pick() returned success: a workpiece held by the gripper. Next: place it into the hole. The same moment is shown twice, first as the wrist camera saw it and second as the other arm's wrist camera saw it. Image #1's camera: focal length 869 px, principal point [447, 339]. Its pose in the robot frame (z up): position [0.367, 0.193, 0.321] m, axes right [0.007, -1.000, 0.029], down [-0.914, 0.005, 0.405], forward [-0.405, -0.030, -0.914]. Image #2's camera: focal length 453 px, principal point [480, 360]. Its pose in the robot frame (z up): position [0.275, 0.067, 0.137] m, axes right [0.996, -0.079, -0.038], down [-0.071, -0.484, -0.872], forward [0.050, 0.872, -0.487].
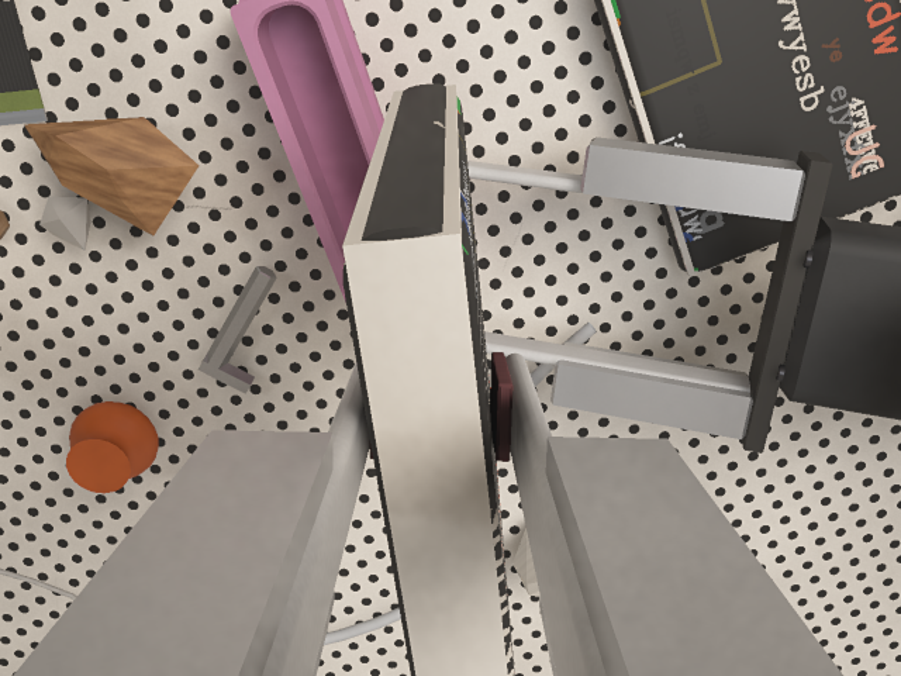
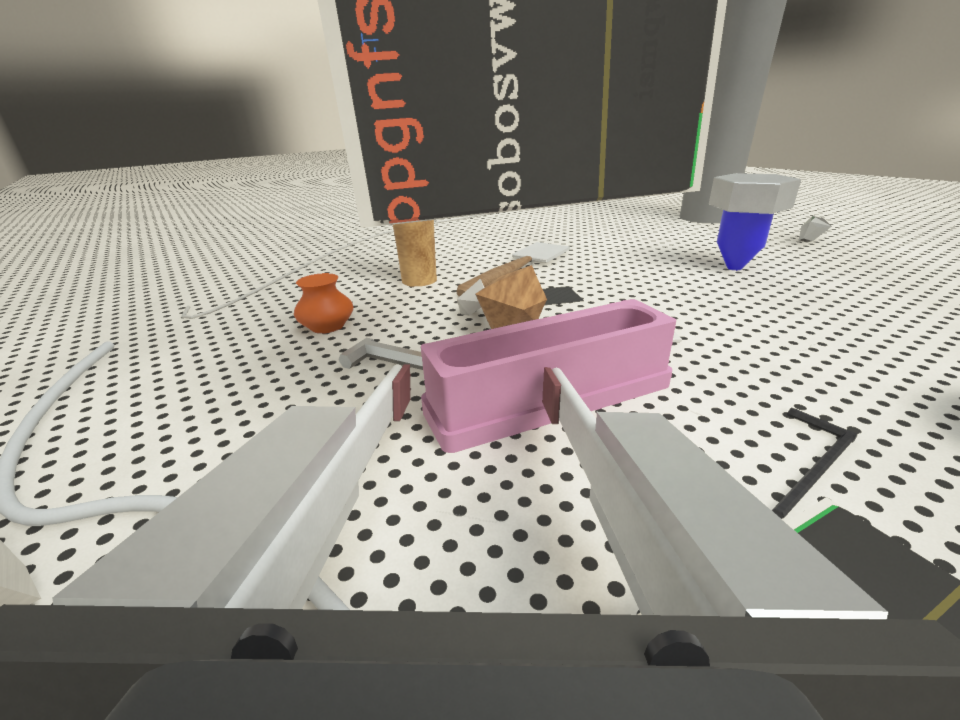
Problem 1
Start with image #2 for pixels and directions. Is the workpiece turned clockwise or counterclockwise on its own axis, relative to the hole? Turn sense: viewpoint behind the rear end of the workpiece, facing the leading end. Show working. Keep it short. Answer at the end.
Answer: Across its leading end, its midline runs from [364, 222] to [684, 187]
Matched to the hole, that would run from [367, 228] to [664, 184]
So it's rolled about 12° clockwise
Answer: Clockwise

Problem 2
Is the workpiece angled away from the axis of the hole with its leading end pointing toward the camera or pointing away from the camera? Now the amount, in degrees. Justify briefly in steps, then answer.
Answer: If it were straight, the workpiece would be seen about 80° from end-on
It's seen about 81° from end-on
Its rear end leans 81 - 80 = 1° away from the camera, so its leading end points toward the camera
Answer: Toward, 1°

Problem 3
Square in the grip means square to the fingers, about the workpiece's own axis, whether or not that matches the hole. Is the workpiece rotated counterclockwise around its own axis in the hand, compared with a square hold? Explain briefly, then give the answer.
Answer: Across its leading end, its midline runs from [364, 222] to [684, 187]
Square in the fingers, that would run from [366, 218] to [696, 189]
So it's rolled about 7° counterclockwise
Answer: Yes

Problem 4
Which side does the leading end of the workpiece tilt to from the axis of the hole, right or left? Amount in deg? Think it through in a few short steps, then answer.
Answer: Leading end at [532, 204]
30 mm back along its center line: [530, 66]
If it were straight, that would be at [535, 65]
The difference has a component of 5.1 px left
At about 4.45 px/mm, that's 5.1 / 4.45 = 1.1 mm
Its rear end leans asin(1.1 / 30) = 2° that way, so its leading end points right
Answer: Right, 2°

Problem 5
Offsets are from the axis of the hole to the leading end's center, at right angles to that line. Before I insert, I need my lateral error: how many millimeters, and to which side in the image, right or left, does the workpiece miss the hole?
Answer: 7.3 mm, left

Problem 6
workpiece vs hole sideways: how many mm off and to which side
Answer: 7.3 mm, left

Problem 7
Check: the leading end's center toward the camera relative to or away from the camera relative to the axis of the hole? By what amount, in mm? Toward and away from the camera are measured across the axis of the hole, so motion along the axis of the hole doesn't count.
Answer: Toward, 33.9 mm

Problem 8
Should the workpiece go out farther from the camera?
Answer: Yes

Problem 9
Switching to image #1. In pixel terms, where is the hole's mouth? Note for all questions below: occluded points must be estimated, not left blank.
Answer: [334, 158]

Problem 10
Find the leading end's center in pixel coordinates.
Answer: [445, 260]

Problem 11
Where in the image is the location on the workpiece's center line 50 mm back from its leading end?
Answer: [443, 349]

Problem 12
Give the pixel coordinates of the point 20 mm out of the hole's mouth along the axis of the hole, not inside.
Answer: [328, 173]

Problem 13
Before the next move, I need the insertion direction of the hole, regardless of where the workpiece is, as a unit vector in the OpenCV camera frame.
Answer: [-0.03, -0.40, 0.91]

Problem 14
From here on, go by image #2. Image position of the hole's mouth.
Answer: [552, 332]

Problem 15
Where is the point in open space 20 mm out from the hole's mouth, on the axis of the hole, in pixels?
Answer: [555, 281]

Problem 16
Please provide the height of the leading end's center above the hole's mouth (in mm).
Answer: 52.8 mm

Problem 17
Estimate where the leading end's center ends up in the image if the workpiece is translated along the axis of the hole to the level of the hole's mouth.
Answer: [529, 378]

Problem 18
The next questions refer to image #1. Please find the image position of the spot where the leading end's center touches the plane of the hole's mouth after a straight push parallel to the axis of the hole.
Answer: [440, 205]
